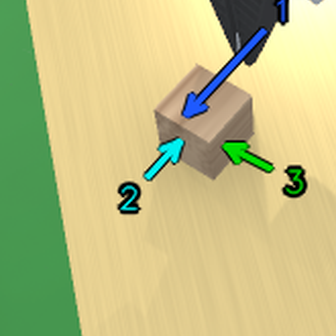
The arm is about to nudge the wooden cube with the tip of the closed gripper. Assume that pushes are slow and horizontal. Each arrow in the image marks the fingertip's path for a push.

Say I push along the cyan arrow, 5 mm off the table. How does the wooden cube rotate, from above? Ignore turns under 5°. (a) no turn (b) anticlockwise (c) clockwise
c
